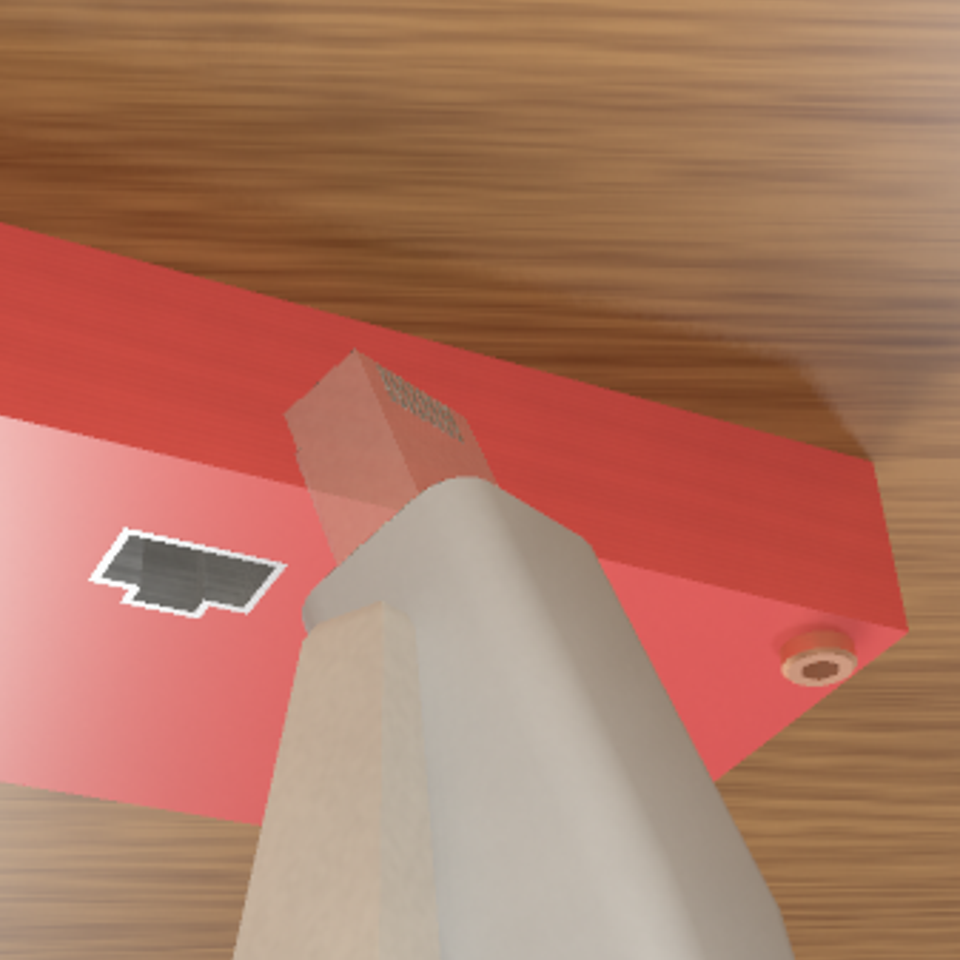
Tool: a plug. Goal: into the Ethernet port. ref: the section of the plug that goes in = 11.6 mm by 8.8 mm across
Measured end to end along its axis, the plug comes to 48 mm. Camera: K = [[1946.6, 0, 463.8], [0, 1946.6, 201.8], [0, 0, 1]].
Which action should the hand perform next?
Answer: Swing the plug's tail end 16.1° left and 10.9° to the far side, pivoting on its tip. Turn it 24.4° counterclockwise, as seen from its tail end. Move the plug 13.0 mm left and 25.7 mm to the far side. Then push it straight in.
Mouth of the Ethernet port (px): x=188, y=571
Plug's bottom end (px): x=375, y=413
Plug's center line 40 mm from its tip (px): x=603, y=932
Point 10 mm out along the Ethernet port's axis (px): x=180, y=690
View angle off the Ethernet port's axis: 59.2°
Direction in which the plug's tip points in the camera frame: [-0.33, -0.59, 0.73]
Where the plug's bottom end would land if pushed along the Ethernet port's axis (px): x=375, y=377
